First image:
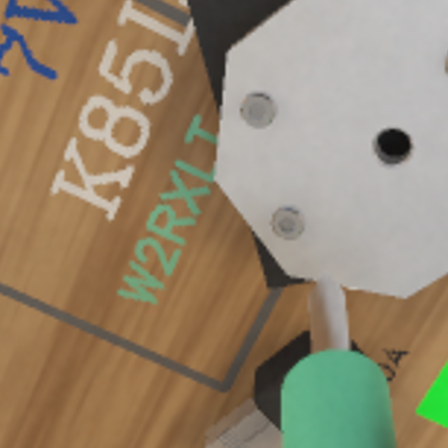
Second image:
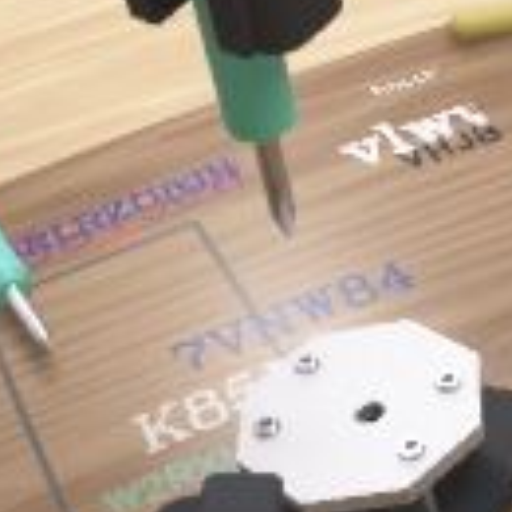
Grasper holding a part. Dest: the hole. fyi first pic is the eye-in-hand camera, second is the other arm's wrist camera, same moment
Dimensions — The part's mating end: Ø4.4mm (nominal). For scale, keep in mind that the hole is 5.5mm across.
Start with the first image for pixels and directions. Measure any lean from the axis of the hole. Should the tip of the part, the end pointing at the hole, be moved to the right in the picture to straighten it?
Yes
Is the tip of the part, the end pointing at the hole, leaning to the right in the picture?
No
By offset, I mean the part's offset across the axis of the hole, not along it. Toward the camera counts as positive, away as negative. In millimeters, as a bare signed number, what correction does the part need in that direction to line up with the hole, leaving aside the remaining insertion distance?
2
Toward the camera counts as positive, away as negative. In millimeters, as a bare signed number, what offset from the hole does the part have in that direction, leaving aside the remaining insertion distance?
-2
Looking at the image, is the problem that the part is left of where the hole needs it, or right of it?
It's left of it.
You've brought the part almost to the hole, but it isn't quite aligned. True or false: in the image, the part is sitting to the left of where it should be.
True
